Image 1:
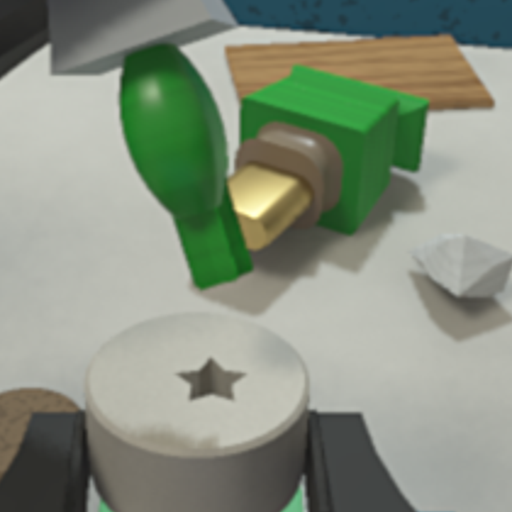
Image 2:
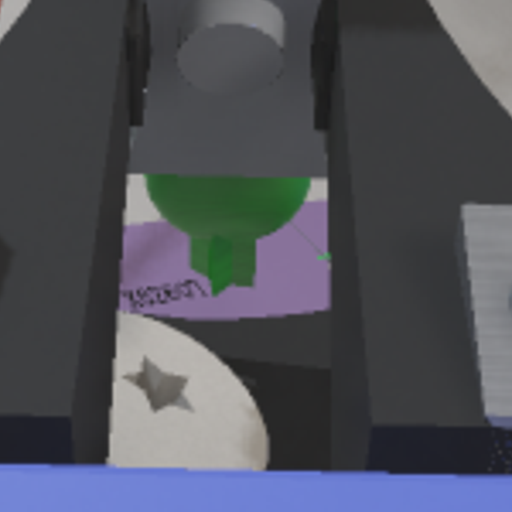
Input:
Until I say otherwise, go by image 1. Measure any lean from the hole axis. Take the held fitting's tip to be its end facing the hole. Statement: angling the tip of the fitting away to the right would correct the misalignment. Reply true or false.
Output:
false
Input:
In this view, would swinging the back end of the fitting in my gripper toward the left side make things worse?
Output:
Yes
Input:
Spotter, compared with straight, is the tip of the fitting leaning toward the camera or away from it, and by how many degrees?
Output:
Toward the camera, 27°
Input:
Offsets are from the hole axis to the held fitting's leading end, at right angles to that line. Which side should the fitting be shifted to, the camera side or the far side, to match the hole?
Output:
The far side, 0.7 mm.
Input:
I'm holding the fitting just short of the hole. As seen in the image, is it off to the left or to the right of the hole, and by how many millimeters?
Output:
To the right, 1.3 mm
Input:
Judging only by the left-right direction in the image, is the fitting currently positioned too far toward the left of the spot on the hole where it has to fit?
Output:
No
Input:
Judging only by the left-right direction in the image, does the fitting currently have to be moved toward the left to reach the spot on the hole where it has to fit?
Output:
Yes
